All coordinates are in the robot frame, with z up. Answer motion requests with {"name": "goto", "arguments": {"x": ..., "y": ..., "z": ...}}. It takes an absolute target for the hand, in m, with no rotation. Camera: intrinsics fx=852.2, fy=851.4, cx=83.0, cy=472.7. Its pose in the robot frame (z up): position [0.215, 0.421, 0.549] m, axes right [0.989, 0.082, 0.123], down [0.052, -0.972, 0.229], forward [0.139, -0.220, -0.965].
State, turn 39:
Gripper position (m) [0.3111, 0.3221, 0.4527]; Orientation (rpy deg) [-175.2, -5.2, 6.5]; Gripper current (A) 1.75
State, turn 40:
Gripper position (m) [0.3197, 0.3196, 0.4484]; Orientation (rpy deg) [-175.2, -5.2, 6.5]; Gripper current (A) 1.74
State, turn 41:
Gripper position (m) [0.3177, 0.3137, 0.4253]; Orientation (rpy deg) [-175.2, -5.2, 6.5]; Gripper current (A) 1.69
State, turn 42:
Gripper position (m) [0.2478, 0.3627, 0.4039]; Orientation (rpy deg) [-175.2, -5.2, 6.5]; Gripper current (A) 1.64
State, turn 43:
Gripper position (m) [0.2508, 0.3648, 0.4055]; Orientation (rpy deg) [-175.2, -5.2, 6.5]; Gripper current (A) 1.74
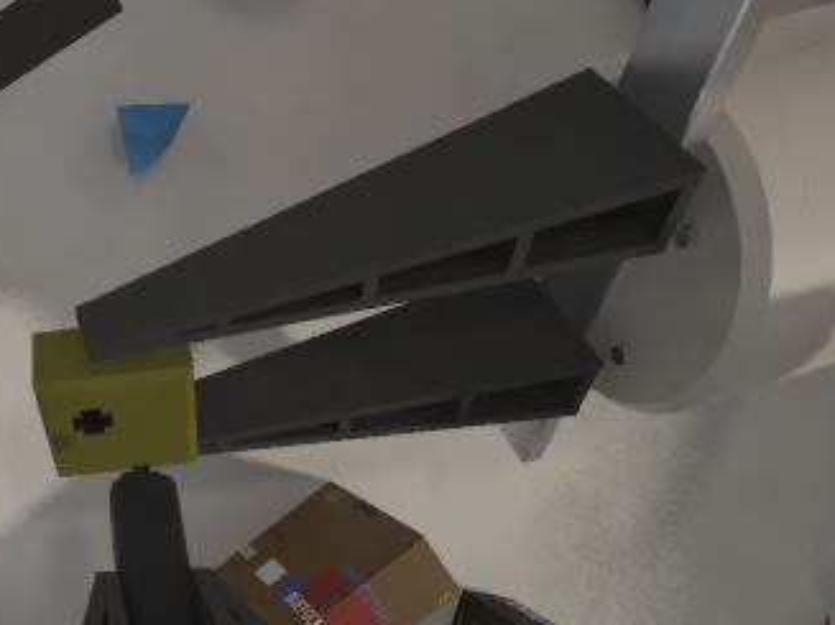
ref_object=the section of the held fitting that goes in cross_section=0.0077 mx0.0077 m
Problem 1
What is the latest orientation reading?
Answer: [-175.2, -5.2, 6.5]
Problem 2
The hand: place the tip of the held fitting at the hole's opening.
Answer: {"name": "goto", "arguments": {"x": 0.2412, "y": 0.3744, "z": 0.3978}}
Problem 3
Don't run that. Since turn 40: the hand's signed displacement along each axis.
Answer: [-0.0689, 0.0452, -0.0429]
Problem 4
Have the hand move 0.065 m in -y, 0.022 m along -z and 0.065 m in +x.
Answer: {"name": "goto", "arguments": {"x": 0.3158, "y": 0.2998, "z": 0.3835}}
